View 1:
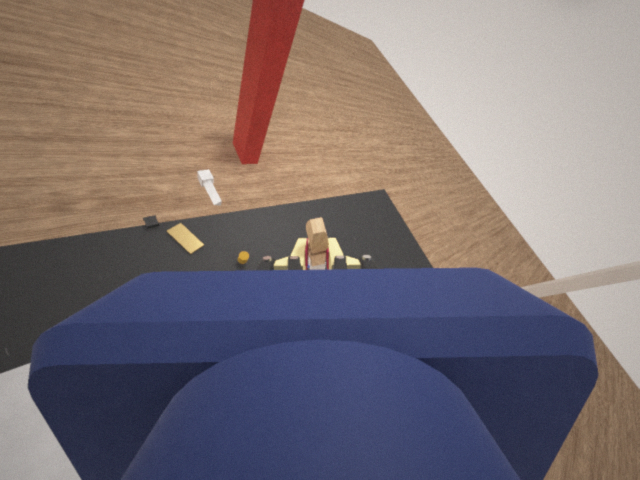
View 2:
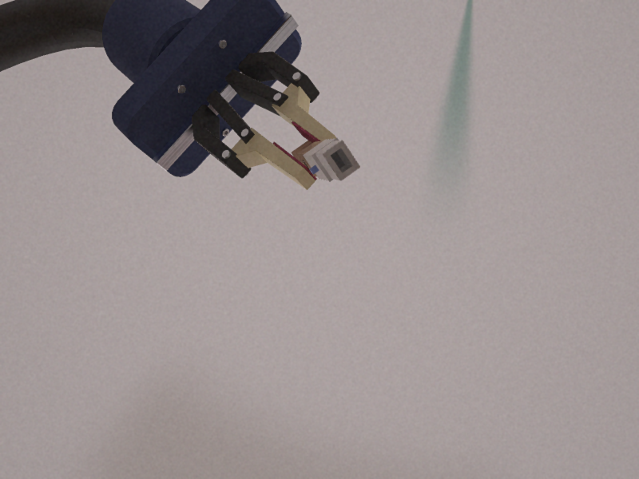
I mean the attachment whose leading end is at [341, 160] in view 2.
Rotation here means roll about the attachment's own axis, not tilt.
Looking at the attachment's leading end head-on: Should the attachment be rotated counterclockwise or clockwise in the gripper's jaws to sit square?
counterclockwise

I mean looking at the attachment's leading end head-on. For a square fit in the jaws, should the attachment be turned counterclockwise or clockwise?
counterclockwise

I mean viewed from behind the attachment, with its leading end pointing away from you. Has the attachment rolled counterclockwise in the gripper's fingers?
yes

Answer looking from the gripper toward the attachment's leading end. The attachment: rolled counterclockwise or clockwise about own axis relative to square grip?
counterclockwise

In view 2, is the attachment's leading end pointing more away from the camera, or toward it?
toward
